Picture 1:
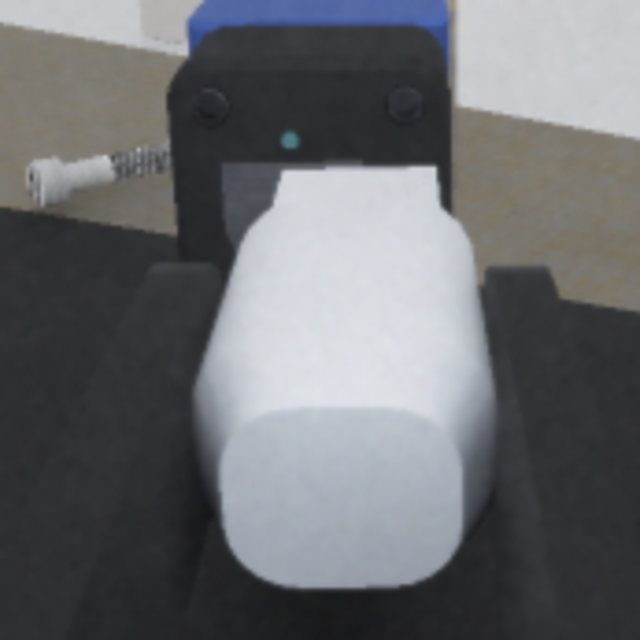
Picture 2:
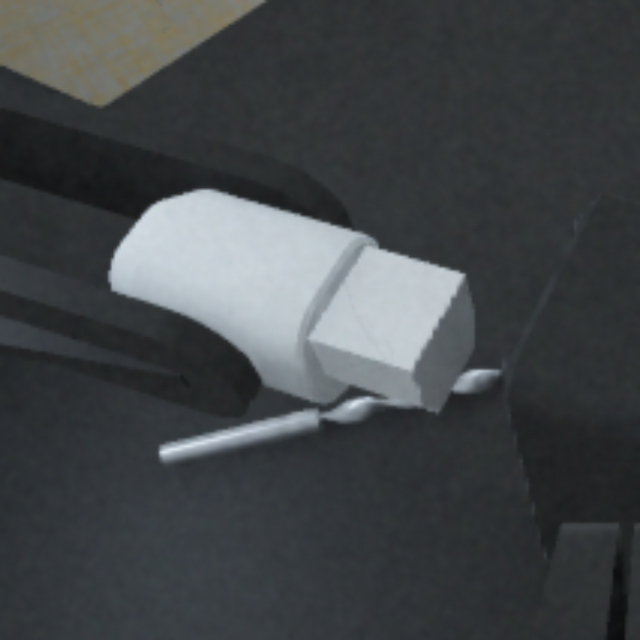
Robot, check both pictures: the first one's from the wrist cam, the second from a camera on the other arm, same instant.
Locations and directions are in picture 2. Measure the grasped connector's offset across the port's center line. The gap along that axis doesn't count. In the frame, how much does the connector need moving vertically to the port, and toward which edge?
5.4 mm, toward the top edge
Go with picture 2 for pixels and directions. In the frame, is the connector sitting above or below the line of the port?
Below
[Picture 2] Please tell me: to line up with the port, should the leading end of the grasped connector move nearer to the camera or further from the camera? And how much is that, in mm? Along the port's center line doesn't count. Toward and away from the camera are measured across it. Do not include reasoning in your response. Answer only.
8.2 mm further
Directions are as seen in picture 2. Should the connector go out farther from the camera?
Yes
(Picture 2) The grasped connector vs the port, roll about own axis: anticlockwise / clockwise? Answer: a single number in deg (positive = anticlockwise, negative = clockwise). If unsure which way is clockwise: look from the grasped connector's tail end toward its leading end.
0.8
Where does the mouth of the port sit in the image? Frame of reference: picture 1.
(293, 219)
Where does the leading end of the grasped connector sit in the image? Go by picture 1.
(361, 229)
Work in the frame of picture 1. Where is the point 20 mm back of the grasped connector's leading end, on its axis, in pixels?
(355, 317)
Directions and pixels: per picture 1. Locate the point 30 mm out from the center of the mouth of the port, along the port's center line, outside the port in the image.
(265, 342)
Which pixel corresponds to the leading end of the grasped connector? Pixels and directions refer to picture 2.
(449, 352)
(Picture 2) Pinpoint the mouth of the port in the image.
(569, 348)
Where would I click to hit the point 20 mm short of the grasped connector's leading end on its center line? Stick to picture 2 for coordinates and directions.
(317, 311)
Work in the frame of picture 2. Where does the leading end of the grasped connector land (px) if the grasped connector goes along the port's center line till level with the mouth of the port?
(541, 381)
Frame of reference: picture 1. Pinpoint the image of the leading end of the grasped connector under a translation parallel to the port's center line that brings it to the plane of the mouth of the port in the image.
(365, 184)
